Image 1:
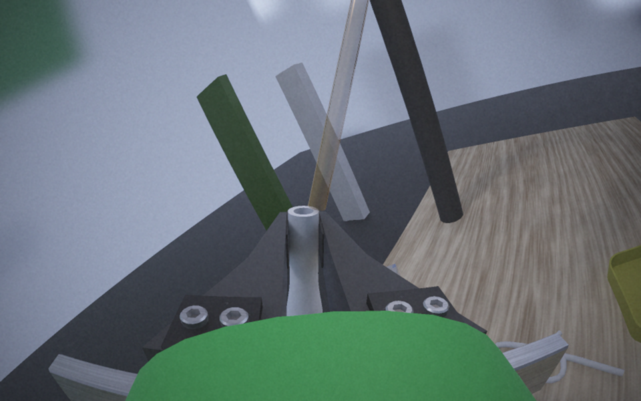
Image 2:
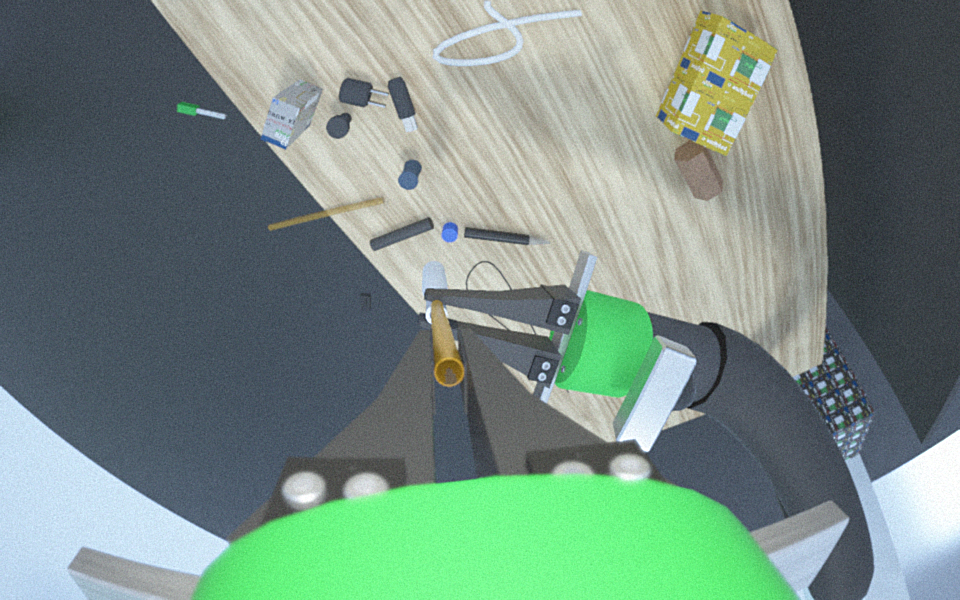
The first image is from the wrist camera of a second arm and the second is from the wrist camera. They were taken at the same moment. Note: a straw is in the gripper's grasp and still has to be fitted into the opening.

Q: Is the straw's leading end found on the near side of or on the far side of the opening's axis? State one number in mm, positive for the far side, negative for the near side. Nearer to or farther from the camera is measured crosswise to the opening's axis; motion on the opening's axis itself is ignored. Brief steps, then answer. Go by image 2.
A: Image 2: leading end at (436, 306), opening at (436, 315)
Image 1: leading end at (316, 207), opening at (303, 211)
Let g be the gap along the axis, d the offset away from image 2's camera, and s the offset to the right in image 2
s ≈ 0.4 mm
In image 2 it looks -5.3 mm out along the axis: 0.33 g + 0.95 d = -5.3
In image 1 it looks 1.4 mm out along the axis: 0.94 g - 0.11 d - 0.32 s = 1.4
Solving: g = 0.9 mm, d = -5.9 mm
Answer: -5.9
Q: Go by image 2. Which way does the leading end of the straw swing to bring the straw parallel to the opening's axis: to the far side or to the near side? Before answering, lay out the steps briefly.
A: If it were straight, the straw would be seen about 18° from end-on
It's seen about 6° from end-on
Its rear end leans 18 - 6 = 12° to the near side, so its leading end points to the far side
Answer: Near side
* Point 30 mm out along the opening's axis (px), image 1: (303, 139)
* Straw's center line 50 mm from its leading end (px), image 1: (341, 91)
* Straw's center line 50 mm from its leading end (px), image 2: (438, 317)
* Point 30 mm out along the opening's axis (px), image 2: (437, 333)
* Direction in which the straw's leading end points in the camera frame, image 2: [-0.10, -0.08, 0.99]
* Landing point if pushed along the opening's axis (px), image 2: (436, 305)
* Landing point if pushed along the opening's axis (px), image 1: (316, 209)
